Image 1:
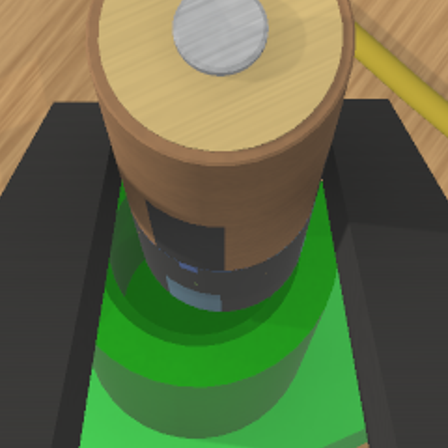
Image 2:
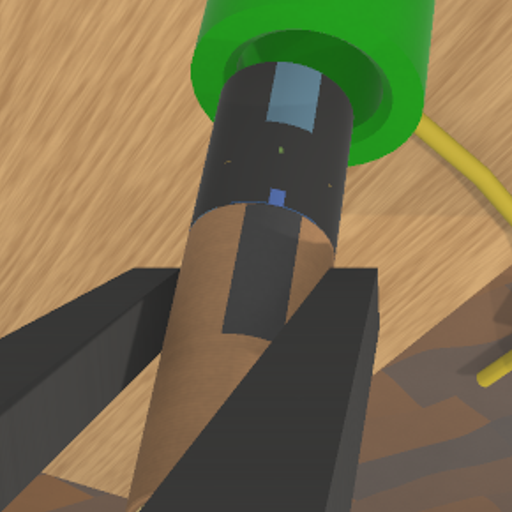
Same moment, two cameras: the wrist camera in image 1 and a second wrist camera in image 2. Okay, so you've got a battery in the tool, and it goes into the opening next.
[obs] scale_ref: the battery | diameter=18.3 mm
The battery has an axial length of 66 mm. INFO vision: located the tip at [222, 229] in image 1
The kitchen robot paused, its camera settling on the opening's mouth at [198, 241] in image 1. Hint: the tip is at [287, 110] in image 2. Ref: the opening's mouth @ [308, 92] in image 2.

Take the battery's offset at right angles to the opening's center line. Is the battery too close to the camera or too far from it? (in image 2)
Too far
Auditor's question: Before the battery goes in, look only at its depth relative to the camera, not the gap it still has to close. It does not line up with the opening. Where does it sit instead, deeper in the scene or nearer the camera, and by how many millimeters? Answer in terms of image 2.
Deeper in the scene, 1.4 mm
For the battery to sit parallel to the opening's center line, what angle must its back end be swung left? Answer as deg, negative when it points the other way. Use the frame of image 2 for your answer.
0
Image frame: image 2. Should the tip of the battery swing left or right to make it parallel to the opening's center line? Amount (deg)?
0 degrees
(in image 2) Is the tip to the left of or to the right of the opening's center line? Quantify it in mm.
left, 2.4 mm
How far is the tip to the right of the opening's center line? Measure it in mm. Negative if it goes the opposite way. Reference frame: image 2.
-2.4
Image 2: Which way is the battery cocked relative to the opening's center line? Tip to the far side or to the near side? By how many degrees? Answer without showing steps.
far side, 3 degrees
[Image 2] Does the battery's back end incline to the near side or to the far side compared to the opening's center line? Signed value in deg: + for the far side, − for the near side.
-3
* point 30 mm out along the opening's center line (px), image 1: [199, 162]
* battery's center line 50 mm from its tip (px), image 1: [221, 97]
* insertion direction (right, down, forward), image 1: [-0.02, 0.41, 0.91]
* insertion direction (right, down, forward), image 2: [0.02, -0.82, 0.58]
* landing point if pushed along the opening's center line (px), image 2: [289, 95]
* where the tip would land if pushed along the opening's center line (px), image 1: [221, 235]
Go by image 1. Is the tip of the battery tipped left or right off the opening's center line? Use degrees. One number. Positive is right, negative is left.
1
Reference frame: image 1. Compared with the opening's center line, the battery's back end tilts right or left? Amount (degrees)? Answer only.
left, 1 degree
